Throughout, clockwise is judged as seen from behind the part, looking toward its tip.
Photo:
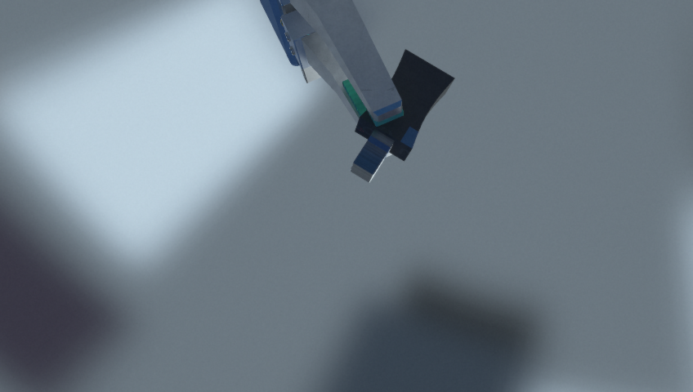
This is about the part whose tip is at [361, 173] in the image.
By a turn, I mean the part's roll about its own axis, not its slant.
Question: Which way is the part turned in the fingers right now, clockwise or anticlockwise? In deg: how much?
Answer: 19° anticlockwise
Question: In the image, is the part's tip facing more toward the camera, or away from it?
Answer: toward
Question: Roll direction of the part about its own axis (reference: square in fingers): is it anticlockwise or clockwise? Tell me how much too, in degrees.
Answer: 19° anticlockwise
